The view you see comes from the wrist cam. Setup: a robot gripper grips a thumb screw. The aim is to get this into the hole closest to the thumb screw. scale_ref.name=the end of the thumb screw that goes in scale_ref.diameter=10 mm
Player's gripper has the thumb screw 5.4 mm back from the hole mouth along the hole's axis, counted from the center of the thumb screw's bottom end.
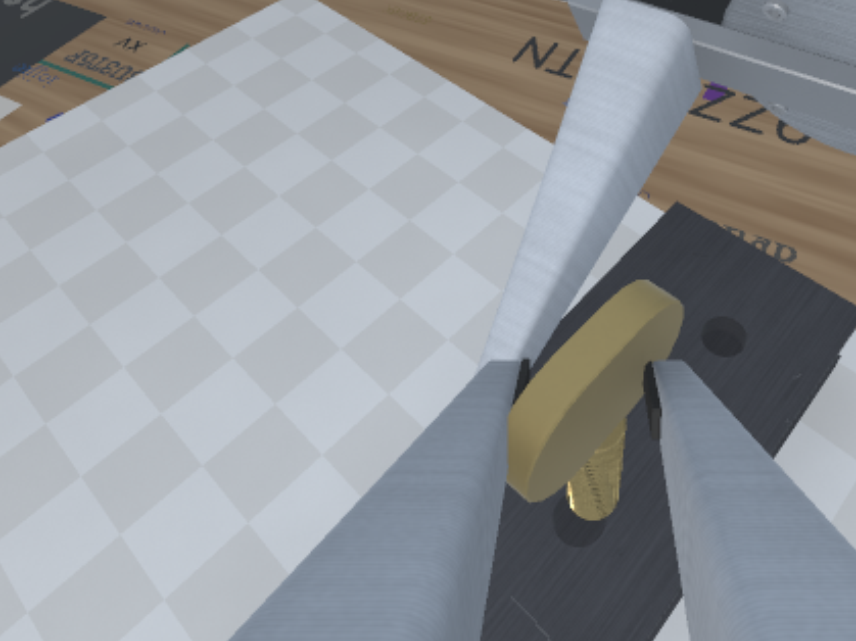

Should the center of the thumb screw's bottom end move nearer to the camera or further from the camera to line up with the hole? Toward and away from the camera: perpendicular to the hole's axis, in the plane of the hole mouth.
nearer
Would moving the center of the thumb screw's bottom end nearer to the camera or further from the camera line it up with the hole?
nearer
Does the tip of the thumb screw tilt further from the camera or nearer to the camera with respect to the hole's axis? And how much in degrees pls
nearer, 2.3°
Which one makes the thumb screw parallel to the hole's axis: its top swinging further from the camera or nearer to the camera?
nearer
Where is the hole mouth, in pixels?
(579, 518)
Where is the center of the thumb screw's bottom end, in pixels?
(592, 495)
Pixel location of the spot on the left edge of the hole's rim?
(552, 522)
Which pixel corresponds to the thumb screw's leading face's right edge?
(617, 491)
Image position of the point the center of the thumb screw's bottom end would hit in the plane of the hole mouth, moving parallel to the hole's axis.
(593, 503)
